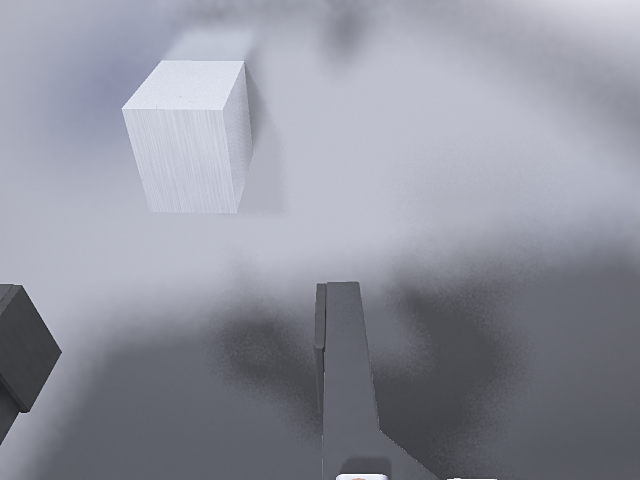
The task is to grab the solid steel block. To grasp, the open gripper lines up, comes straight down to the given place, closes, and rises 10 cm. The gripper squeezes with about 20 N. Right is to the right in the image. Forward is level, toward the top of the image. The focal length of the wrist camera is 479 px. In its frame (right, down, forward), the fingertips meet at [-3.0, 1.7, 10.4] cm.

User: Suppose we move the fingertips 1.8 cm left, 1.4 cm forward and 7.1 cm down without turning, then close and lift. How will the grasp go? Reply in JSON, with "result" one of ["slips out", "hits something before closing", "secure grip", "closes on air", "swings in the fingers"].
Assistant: {"result": "secure grip"}

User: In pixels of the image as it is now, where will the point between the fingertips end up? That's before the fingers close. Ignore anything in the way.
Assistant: [173, 116]

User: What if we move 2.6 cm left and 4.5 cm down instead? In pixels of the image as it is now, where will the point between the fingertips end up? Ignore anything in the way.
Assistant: [128, 200]

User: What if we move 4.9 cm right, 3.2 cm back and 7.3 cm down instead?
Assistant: [375, 230]

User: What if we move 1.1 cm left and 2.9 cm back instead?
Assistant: [156, 395]

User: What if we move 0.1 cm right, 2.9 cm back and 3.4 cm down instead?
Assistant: [228, 298]

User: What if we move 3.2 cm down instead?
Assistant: [210, 228]

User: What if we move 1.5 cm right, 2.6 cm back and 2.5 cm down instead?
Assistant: [269, 314]
